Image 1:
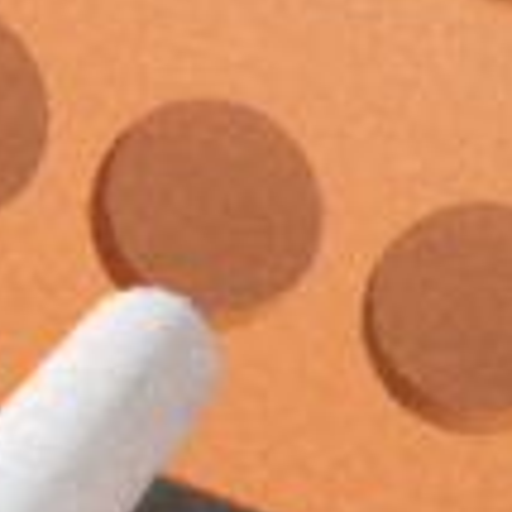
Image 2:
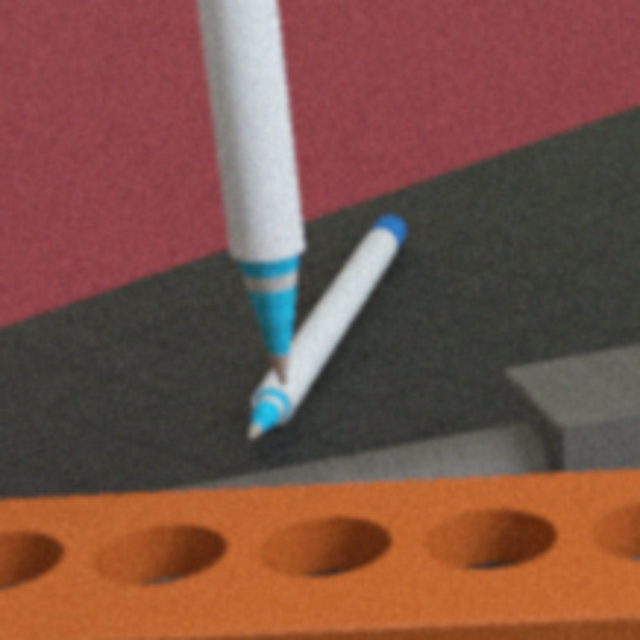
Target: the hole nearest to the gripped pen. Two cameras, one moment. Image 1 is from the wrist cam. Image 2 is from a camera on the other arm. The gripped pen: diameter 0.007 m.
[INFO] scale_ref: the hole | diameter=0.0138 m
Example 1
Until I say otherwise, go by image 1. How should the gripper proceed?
It's lined up and straight, so push it straight in.
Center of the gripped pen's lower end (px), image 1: (190, 304)
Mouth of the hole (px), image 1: (204, 216)
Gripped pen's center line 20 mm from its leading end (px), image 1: (124, 387)
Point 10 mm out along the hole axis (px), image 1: (177, 246)
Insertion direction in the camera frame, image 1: [0.23, -0.28, 0.93]
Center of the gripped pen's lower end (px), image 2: (283, 384)
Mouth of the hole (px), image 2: (324, 546)
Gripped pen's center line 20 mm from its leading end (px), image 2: (259, 188)
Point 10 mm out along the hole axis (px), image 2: (314, 457)
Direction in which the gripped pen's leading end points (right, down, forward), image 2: [0.06, 0.91, 0.40]
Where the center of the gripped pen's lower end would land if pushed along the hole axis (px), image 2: (303, 543)
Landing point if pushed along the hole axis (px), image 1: (237, 245)
